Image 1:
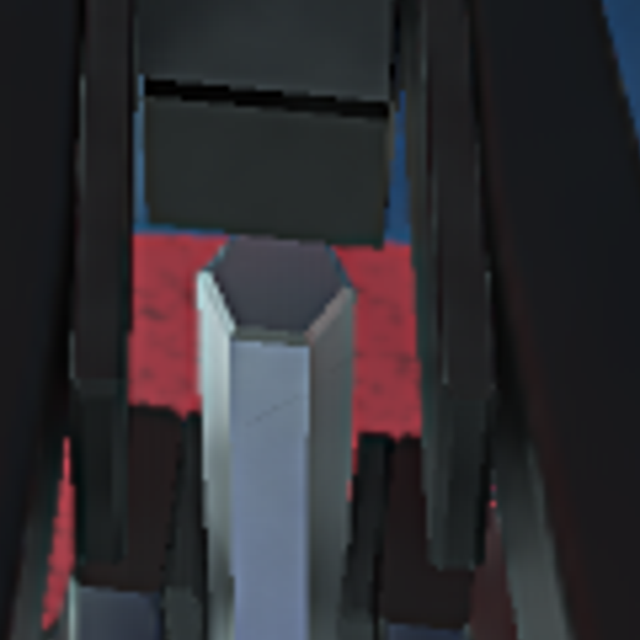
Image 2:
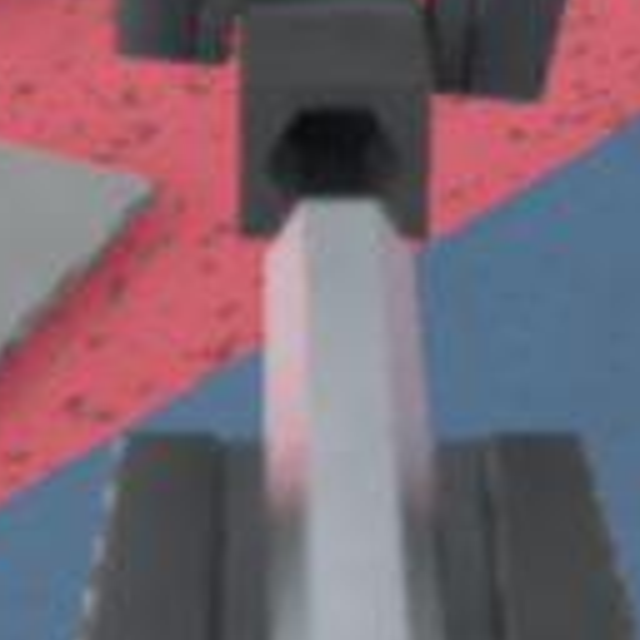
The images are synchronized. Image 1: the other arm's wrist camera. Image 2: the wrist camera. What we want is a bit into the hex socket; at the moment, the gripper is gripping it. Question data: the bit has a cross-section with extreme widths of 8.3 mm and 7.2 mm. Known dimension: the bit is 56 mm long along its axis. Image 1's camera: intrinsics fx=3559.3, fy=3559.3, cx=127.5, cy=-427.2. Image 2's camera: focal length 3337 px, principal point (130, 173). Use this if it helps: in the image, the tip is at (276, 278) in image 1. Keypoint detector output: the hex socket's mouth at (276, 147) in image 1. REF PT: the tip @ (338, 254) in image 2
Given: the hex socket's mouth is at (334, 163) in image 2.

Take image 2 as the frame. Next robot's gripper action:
It's lined up and straight, so guide it straight in.
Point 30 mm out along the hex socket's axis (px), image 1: (276, 453)
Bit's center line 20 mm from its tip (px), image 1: (276, 470)
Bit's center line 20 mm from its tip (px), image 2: (346, 431)
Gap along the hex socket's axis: 1.2 cm
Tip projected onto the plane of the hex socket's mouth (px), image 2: (334, 163)
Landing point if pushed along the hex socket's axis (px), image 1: (276, 147)
